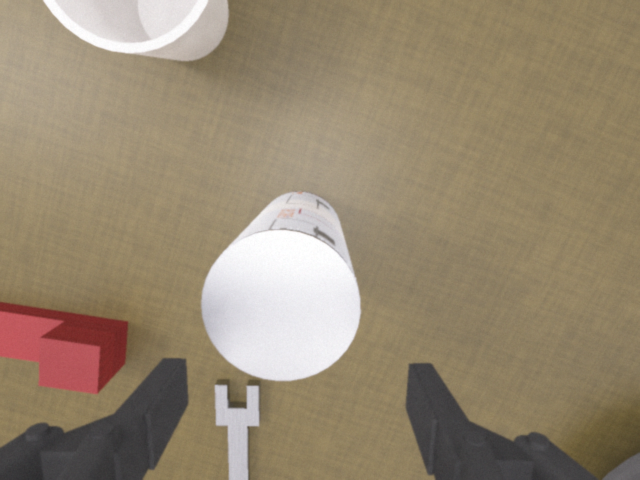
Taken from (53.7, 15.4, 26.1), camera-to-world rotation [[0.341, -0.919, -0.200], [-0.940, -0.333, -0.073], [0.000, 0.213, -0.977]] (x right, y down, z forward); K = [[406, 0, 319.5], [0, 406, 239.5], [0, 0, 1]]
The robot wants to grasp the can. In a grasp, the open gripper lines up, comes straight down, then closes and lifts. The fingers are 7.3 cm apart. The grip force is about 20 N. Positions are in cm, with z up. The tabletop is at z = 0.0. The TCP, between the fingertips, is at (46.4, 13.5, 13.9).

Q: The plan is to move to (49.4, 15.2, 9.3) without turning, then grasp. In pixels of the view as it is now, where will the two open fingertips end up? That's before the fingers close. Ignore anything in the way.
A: (204, 248) and (375, 252)

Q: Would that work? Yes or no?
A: Yes

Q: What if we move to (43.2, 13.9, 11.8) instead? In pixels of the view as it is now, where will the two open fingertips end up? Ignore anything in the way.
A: (175, 415) and (358, 419)

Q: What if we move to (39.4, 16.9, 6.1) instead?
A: (138, 390) and (271, 393)

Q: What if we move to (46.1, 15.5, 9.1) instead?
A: (177, 313) and (341, 317)

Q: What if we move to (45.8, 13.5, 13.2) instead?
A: (190, 383) and (397, 387)

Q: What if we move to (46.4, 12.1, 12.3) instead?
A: (238, 368) and (432, 372)

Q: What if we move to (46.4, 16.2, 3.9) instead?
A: (197, 269) and (325, 271)
